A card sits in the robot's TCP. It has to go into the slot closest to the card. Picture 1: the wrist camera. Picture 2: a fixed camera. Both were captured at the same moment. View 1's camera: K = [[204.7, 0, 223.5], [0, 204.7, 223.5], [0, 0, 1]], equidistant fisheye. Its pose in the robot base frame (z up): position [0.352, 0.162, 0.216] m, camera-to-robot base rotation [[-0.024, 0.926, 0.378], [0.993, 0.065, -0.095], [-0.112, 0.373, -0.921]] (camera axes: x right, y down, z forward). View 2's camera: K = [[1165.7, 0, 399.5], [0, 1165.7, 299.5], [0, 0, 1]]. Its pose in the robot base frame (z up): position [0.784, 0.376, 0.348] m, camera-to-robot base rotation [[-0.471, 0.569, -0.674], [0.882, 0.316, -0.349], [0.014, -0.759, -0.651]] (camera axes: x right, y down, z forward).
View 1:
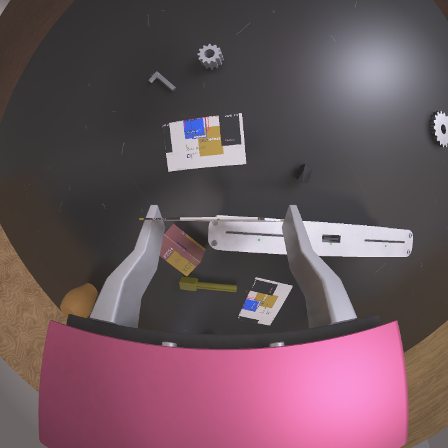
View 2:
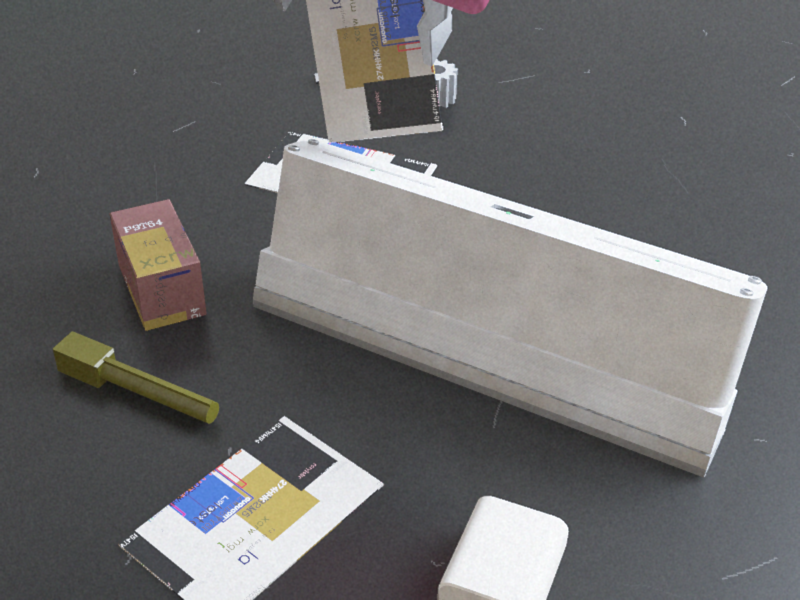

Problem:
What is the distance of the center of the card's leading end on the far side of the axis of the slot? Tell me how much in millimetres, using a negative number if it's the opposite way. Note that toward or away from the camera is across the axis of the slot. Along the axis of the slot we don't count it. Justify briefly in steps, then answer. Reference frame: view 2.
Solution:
Tip at (384, 136), slot at (377, 169)
Gap along the axis ≈ 11.5 mm
Pushed straight in, it lands at (380, 162)
Its miss has a component of 7.4 px away from the camera
Scale that way ≈ 0.64 px/mm
Offset = 7.4 / 0.64 = 11.6 mm
=> +11.6
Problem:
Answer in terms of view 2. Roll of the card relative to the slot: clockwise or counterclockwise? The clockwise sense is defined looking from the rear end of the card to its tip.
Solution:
counterclockwise
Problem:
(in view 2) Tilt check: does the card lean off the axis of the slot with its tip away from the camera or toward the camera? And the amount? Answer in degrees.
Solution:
9° toward
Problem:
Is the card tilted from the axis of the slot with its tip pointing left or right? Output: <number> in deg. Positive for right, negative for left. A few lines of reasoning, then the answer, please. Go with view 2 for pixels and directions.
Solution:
Tip at (384, 136)
50 mm back along its center line: (367, 19)
If it were straight, that would be at (405, 21)
The difference has a component of 38.0 px left
At about 2.38 px/mm, that's 38.0 / 2.38 = 16.0 mm
Its rear end leans asin(16.0 / 50) = 19° that way, so its tip points right
=> +19
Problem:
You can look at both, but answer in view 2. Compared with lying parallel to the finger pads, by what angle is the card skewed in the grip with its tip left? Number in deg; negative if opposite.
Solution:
-26
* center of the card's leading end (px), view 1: (256, 221)
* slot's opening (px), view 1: (259, 234)
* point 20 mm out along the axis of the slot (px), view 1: (261, 236)
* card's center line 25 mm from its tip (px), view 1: (244, 220)
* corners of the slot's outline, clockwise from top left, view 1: (226, 231), (291, 235), (291, 237), (226, 233)
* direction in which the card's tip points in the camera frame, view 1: [0.44, 0.00, 0.90]
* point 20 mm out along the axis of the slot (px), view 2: (385, 123)
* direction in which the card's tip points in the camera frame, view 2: [0.14, 0.96, 0.23]
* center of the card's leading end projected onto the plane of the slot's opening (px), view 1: (255, 220)
